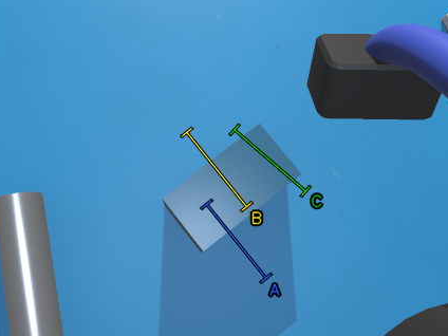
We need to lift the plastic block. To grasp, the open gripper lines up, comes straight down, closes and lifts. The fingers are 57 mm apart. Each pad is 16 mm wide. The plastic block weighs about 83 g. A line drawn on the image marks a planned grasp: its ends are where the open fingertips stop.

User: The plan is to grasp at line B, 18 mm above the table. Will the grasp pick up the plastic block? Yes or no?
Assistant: No
